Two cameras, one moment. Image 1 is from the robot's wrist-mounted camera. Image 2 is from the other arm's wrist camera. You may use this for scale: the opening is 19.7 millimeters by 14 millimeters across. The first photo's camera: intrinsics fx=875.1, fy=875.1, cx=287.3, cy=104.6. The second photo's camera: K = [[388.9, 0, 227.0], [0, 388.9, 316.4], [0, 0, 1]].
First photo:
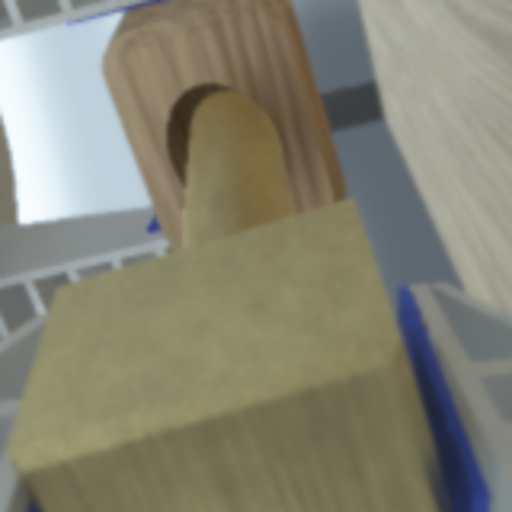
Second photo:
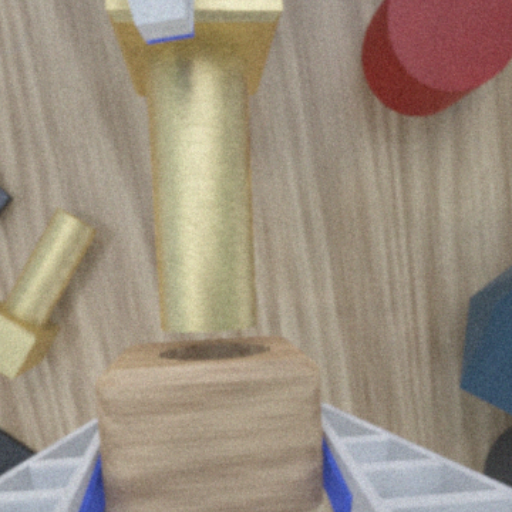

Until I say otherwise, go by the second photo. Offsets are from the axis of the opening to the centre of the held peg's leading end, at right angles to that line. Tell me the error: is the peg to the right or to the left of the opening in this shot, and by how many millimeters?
To the left, 0.7 millimeters
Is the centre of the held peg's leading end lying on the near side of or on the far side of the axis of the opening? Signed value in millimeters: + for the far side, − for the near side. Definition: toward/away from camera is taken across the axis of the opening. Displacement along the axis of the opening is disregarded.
2.5
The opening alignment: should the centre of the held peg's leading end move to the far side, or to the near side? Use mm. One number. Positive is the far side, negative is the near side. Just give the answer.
-2.5
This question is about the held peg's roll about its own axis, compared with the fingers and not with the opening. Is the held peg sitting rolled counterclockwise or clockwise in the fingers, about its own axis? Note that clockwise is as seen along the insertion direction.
counterclockwise
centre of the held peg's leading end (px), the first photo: (236, 151)
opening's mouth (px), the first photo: (220, 150)
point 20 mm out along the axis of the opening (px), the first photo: (219, 216)
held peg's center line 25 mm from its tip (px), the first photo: (242, 243)
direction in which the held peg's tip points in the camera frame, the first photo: [-0.08, -0.34, 0.94]
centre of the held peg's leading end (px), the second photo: (209, 327)
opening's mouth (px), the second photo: (214, 351)
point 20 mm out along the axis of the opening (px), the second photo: (208, 235)
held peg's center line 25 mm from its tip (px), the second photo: (202, 185)
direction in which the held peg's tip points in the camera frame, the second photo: [0.04, 0.99, 0.10]
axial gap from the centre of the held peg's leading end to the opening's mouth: 3.9 mm
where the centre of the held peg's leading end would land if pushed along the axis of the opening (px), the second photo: (210, 348)
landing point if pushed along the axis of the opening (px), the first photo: (236, 140)
